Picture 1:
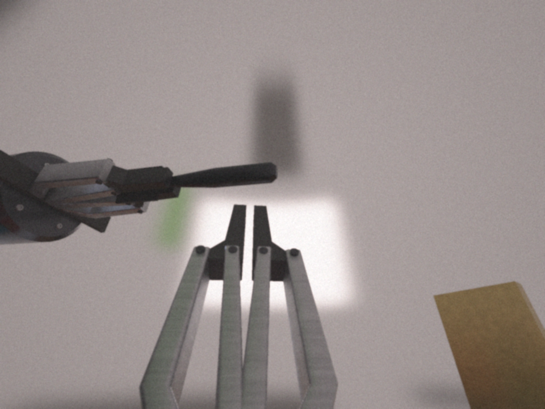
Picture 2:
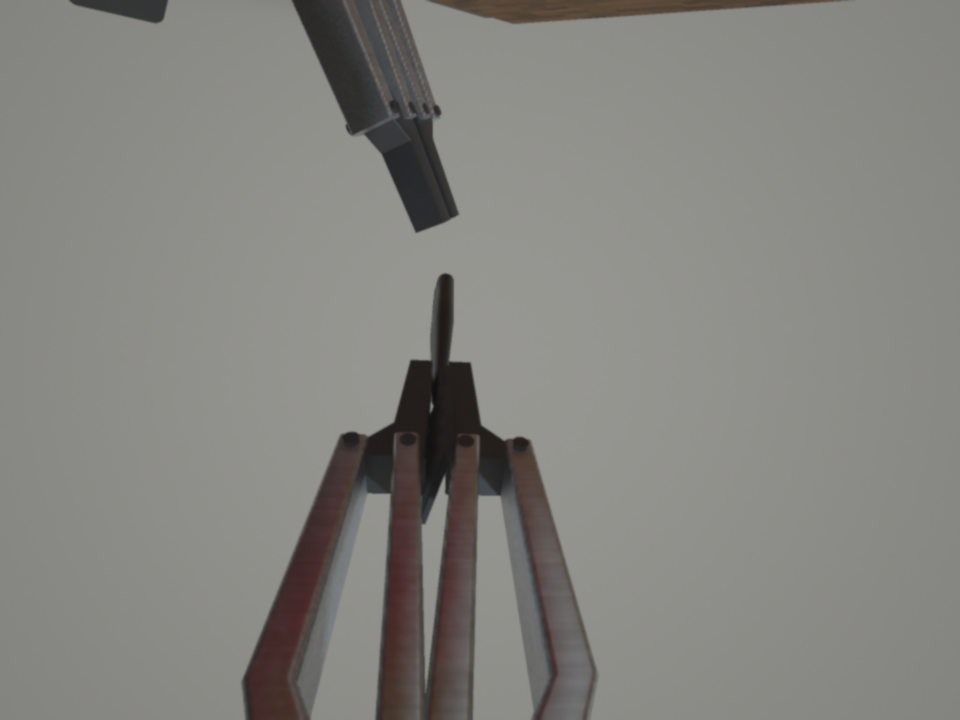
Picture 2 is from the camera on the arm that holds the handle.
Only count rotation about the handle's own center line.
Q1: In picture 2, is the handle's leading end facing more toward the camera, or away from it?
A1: Away

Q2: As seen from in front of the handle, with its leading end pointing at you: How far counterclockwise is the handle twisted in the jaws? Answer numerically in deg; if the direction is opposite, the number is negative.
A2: +12.6

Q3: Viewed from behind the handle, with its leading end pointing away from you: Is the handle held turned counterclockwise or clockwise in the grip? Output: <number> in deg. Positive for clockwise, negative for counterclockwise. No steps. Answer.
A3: +12.6
